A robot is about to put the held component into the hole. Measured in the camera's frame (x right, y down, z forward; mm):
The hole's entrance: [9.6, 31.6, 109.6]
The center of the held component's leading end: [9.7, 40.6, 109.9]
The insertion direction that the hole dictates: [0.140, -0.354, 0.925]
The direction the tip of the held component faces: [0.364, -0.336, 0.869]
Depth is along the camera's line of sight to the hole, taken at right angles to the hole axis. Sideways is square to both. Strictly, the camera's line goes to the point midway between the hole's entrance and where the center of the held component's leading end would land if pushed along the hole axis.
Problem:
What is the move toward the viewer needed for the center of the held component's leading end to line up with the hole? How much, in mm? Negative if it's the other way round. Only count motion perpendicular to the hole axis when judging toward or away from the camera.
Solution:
8.4

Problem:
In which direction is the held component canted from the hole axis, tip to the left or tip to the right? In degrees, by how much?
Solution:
13.3 degrees right

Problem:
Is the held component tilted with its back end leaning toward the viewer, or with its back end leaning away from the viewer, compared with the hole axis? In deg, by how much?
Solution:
0.8 degrees away

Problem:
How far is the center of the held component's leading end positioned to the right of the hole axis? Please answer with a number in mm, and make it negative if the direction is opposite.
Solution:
0.8
